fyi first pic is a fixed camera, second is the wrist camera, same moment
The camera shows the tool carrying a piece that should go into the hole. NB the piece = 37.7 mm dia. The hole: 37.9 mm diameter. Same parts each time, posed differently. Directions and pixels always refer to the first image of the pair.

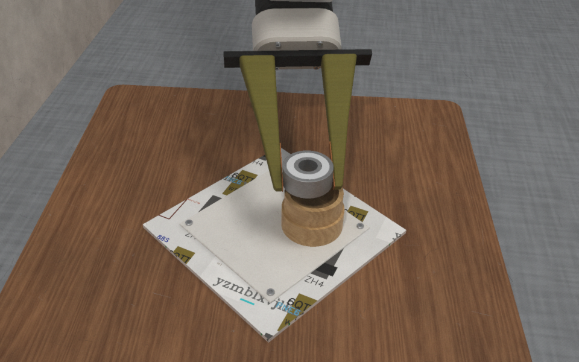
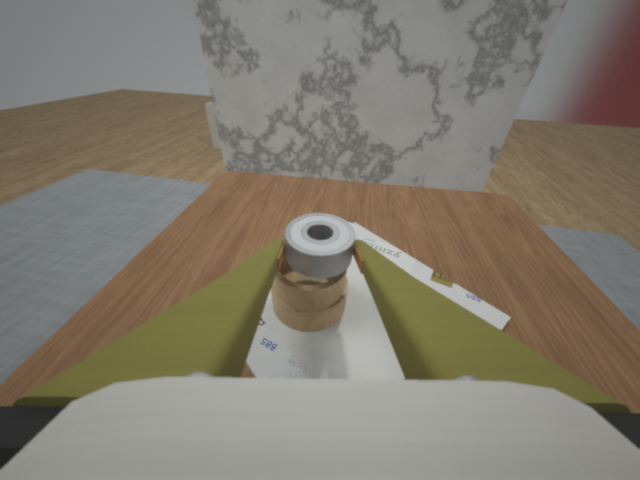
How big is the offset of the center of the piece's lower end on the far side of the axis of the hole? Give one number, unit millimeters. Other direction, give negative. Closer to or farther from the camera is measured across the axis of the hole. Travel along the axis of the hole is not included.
1.3
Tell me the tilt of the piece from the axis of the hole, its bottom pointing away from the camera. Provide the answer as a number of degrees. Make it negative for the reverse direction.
-1

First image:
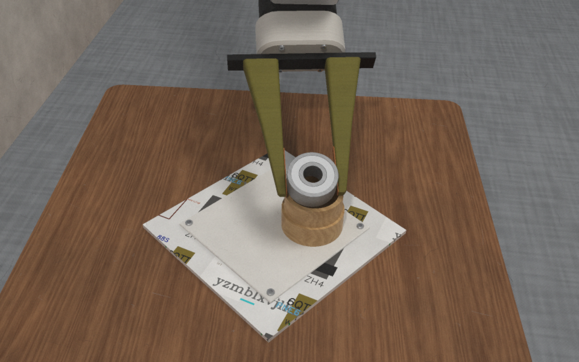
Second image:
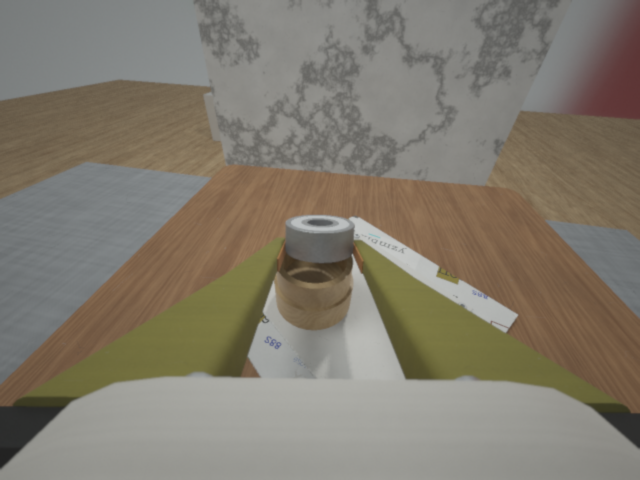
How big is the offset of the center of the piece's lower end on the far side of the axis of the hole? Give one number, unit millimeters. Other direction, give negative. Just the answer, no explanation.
-0.4
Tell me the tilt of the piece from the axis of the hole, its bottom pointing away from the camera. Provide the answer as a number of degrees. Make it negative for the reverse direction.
20
